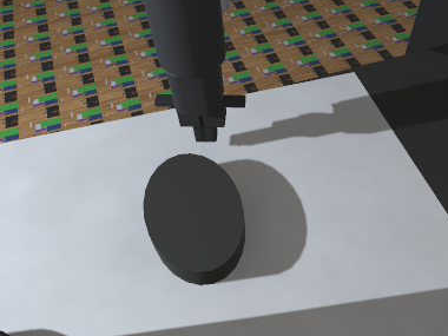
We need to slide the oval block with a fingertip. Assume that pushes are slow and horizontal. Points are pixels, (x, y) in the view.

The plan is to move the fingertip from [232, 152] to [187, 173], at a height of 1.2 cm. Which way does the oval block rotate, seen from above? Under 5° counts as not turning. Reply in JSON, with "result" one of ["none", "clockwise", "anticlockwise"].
{"result": "anticlockwise"}

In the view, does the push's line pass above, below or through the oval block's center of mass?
Above it

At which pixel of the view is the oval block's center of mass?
[195, 214]

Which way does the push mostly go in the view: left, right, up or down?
left
